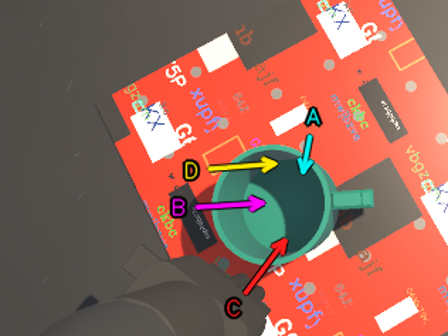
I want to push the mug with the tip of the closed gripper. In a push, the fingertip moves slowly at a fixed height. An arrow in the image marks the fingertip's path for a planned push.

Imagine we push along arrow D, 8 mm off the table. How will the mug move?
It slides, and turns clockwise by about 30° (seen from above).
